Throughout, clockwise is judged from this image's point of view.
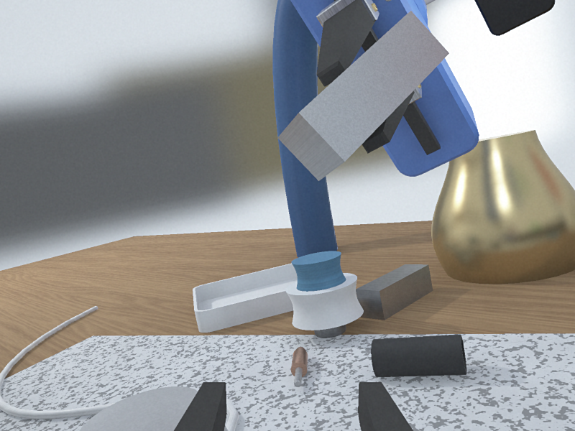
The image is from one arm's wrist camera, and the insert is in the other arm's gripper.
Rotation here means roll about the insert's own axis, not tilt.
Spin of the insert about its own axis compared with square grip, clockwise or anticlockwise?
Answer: anticlockwise
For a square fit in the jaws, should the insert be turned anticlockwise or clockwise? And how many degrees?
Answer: clockwise, 16°
